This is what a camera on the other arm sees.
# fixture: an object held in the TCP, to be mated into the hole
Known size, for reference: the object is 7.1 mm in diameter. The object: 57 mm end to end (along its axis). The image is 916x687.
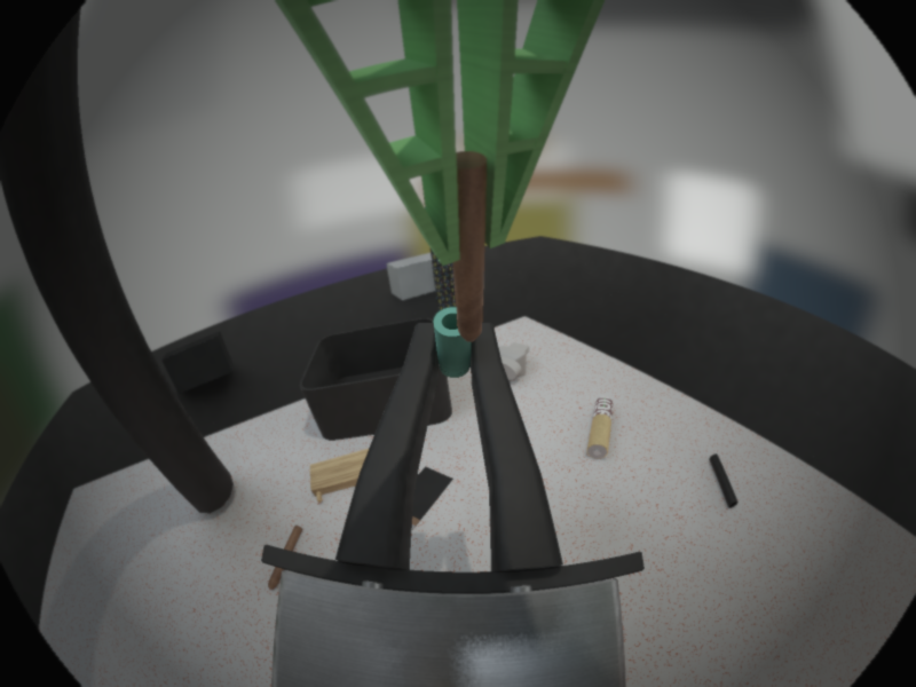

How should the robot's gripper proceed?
Swing the object's back end 7 deg further from the camera, pivoting on its tip. Shift the object 6 mm to the left and 11 mm further from the camera. Then push it straight in.
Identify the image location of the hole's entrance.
[452, 321]
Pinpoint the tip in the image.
[470, 336]
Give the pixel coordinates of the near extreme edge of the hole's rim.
[452, 329]
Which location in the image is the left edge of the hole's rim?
[441, 321]
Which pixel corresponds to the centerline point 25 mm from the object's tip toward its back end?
[468, 281]
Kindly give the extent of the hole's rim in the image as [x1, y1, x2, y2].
[441, 313, 463, 329]
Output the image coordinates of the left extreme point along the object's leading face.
[463, 336]
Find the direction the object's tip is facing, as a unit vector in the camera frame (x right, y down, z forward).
[0.02, 0.49, 0.87]
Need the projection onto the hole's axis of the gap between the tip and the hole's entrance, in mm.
6
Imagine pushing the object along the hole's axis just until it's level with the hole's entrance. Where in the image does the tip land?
[469, 347]
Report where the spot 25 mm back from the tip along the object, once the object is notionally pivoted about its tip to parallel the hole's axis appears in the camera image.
[471, 273]
